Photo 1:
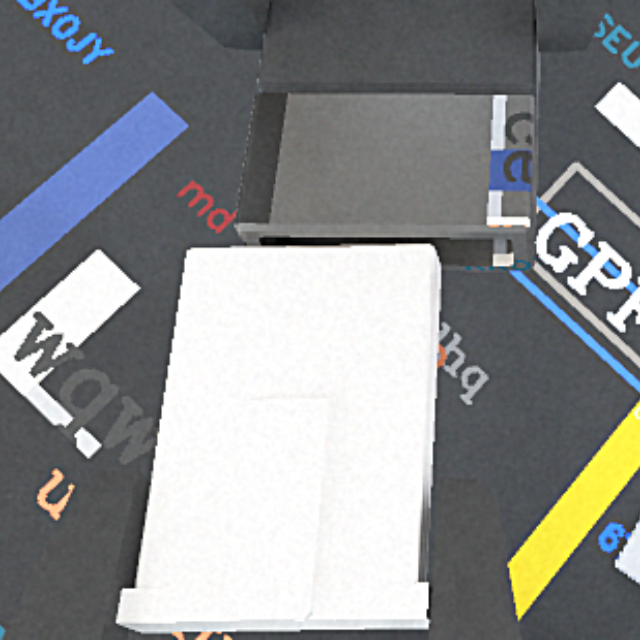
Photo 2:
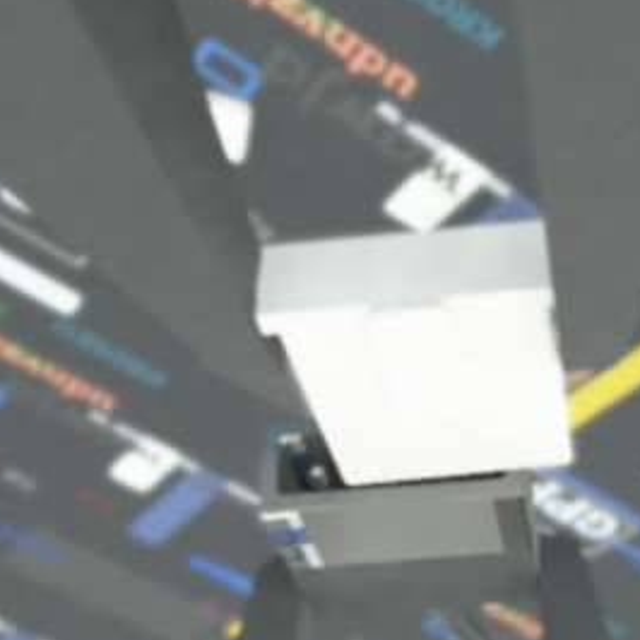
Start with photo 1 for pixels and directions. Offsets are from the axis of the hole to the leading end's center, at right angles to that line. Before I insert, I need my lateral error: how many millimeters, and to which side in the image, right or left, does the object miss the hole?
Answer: 5.2 mm, left
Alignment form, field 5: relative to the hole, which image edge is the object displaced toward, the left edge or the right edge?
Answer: Left edge
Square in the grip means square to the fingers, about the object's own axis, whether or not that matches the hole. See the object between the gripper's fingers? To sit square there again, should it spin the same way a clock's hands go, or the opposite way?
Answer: It should spin the same way as a clock's hands, by 5.0°.
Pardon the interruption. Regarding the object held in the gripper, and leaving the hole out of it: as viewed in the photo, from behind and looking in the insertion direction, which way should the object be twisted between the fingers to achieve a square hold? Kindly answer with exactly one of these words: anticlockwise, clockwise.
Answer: clockwise
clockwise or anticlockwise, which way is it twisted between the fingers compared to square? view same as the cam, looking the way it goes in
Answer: anticlockwise
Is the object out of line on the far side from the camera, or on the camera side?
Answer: On the far side from the camera, 1.3 mm.
